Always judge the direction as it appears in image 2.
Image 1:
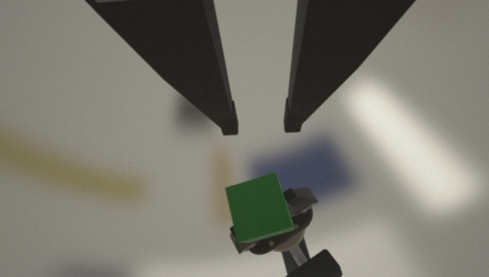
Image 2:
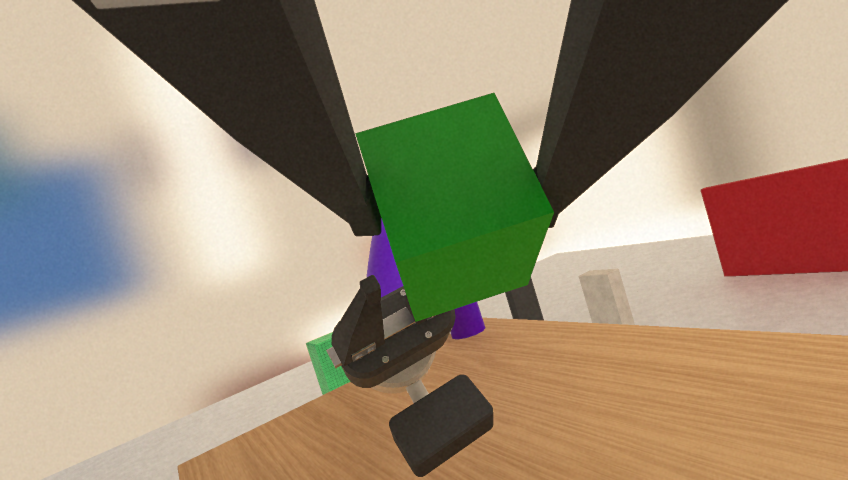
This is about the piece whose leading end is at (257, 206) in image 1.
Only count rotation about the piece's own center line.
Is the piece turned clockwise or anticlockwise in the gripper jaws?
anticlockwise
